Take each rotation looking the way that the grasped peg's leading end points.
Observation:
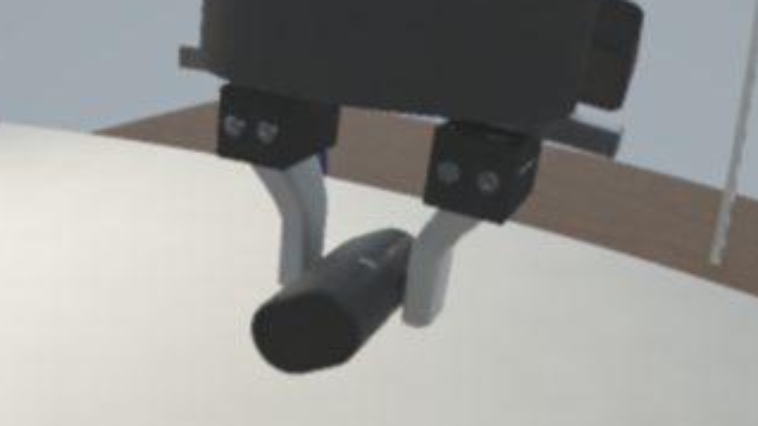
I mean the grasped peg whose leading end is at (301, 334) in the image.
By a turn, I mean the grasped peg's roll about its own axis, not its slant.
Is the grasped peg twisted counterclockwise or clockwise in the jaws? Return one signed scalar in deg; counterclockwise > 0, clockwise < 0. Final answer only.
-31
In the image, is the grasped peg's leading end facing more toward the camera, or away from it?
toward
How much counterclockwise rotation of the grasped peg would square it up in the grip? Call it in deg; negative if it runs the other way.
31
